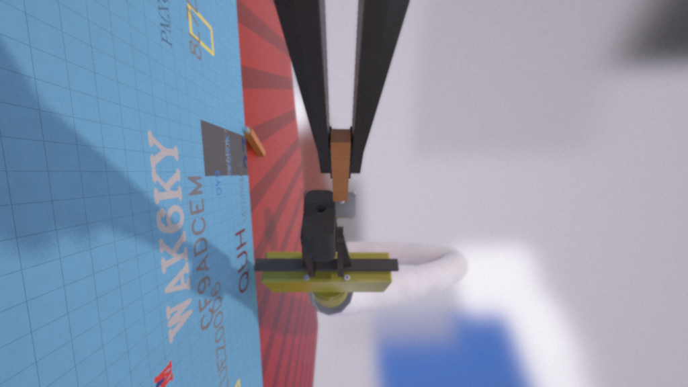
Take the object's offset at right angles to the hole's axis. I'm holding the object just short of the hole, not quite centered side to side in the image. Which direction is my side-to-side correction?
Leftward.

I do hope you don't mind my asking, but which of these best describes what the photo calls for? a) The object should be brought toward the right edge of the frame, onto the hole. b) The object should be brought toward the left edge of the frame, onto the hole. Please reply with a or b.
b

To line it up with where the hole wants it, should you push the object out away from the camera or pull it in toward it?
Pull in

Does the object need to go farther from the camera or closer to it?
Closer to the camera, by 2.5 mm.

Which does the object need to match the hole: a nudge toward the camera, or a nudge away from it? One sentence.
It needs a nudge toward the camera.
